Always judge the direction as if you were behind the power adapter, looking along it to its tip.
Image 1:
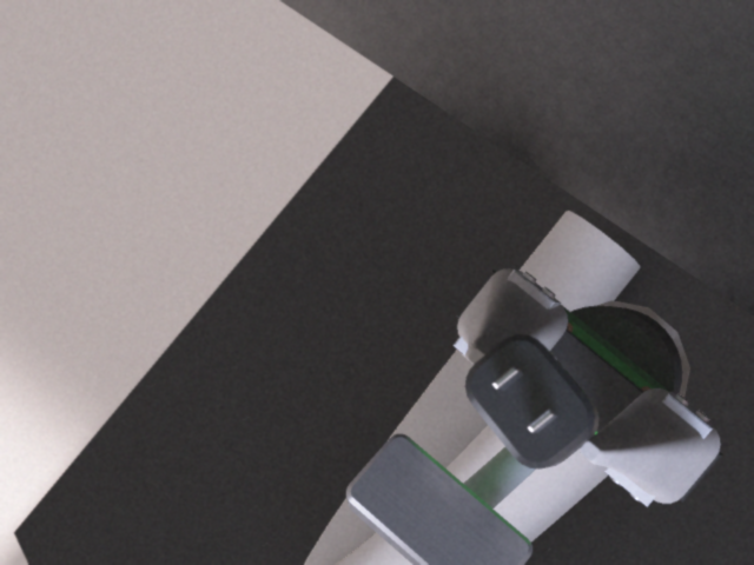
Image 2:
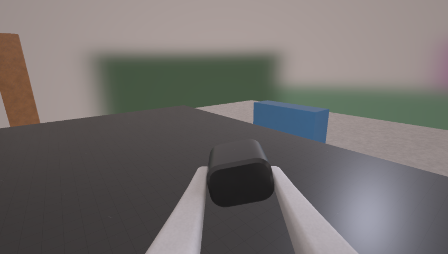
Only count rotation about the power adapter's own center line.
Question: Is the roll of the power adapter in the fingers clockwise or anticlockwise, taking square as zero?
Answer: Anticlockwise
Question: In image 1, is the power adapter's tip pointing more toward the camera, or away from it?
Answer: Toward
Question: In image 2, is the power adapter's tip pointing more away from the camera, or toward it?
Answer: Away
